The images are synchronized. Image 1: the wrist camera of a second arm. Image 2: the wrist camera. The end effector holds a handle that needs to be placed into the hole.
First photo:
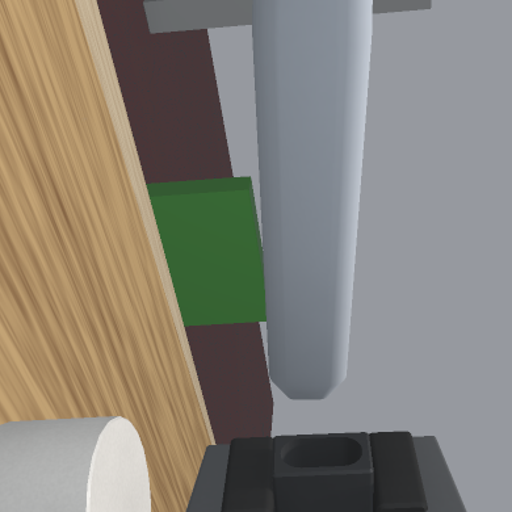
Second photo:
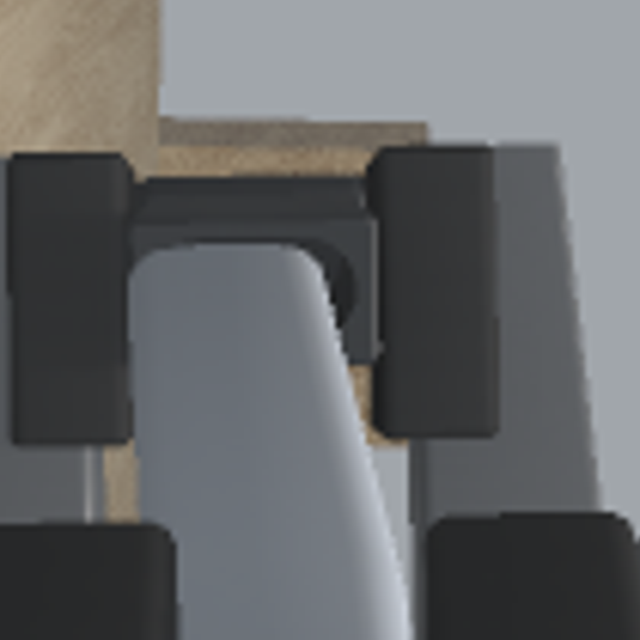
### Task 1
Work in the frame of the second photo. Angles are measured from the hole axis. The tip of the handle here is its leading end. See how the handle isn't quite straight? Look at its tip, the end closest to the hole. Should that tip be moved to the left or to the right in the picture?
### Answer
Right

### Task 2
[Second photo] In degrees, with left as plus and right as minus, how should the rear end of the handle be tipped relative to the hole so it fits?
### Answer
+3°

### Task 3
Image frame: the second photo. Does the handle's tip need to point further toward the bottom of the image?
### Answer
Yes

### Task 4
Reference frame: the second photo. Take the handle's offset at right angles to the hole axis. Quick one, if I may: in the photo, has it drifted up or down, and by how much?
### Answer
Up, 2 mm
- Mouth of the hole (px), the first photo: [321, 451]
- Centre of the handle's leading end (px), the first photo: [307, 391]
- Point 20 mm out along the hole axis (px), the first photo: [316, 337]
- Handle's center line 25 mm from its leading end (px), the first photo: [309, 252]
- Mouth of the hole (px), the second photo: [252, 291]
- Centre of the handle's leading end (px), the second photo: [222, 269]
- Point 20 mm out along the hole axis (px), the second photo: [252, 314]
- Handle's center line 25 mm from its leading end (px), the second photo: [245, 414]
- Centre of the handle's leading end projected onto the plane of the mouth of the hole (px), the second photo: [224, 261]
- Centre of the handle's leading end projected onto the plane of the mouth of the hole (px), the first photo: [310, 444]

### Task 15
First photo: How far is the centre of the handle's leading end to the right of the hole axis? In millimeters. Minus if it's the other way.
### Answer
-2

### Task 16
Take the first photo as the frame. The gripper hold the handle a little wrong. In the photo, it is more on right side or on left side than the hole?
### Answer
Left side
